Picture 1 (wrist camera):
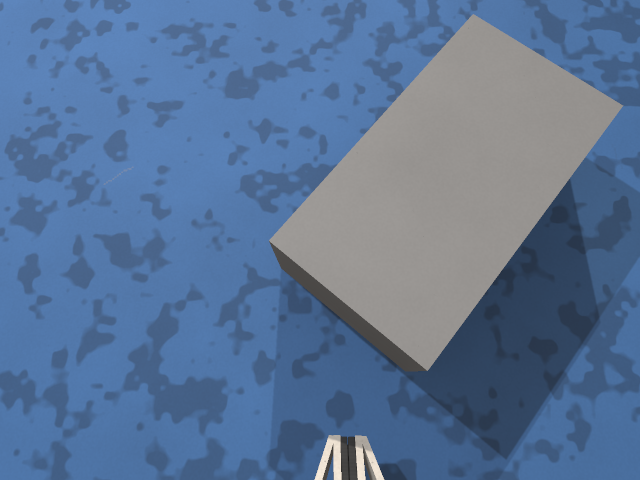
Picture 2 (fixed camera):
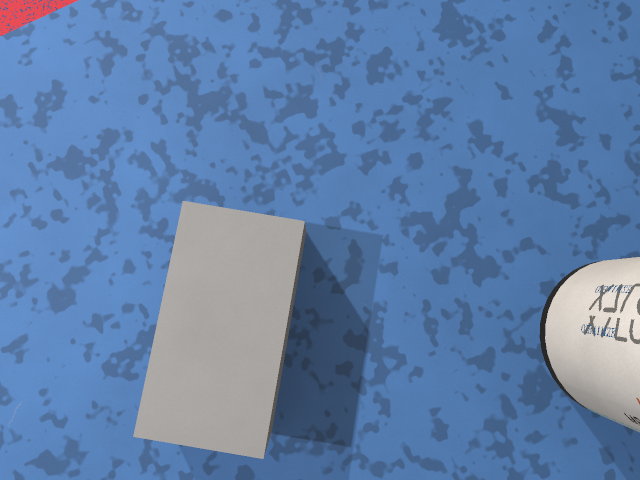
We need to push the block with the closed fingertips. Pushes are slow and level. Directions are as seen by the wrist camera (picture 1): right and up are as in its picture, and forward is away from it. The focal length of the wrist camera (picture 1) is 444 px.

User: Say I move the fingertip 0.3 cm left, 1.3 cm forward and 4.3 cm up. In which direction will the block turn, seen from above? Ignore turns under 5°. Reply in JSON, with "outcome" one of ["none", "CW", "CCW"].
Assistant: {"outcome": "CW"}

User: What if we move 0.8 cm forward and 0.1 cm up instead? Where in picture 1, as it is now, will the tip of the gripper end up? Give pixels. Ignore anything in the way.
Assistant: [345, 425]

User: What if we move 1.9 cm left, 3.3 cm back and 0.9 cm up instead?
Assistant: [262, 471]
